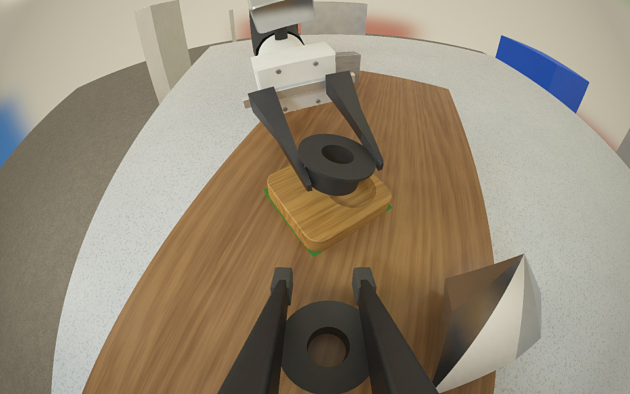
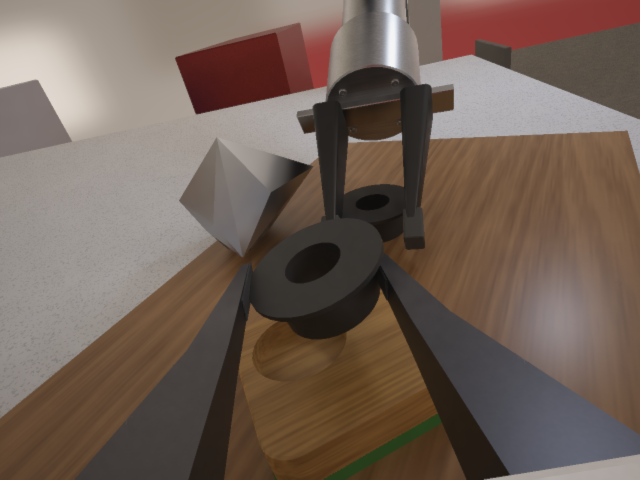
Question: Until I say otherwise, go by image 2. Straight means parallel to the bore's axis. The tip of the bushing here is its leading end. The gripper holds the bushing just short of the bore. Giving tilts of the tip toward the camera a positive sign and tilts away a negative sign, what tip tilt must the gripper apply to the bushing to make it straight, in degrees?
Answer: +4.3°

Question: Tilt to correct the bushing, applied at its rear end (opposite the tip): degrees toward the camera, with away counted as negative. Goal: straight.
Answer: -4.3°

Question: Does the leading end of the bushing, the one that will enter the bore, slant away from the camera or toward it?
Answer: away

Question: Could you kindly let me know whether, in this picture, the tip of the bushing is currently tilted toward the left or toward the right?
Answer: The tip is tilted toward the right.

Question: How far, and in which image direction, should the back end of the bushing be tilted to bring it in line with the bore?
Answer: 10.2° to the right

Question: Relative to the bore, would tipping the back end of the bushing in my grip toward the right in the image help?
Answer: Yes

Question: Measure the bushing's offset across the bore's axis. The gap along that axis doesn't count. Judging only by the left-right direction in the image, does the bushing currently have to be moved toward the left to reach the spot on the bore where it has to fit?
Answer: Yes

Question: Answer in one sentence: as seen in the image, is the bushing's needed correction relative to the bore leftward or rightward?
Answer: Its needed correction is leftward.
